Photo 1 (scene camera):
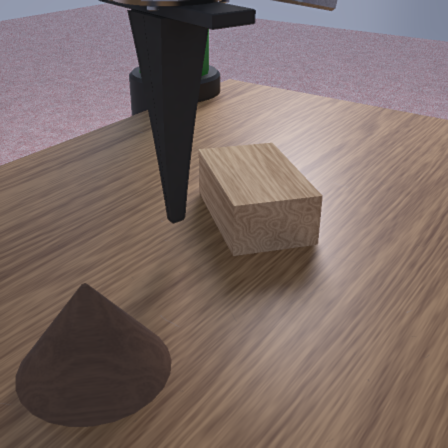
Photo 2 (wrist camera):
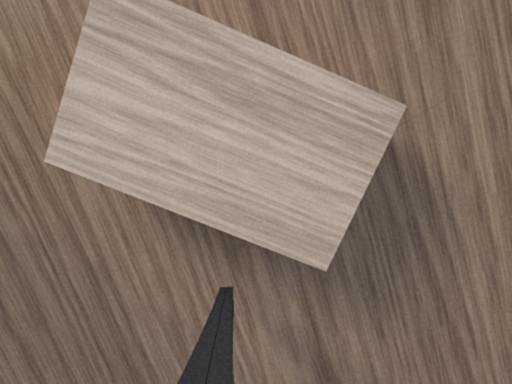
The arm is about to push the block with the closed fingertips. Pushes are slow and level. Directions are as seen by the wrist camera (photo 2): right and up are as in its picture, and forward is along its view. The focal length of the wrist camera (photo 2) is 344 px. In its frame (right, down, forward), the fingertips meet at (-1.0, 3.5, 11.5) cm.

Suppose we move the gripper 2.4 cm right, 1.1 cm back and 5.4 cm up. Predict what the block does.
It slides, and turns counterclockwise by about 40° (seen from above).

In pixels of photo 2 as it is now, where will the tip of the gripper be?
(304, 129)
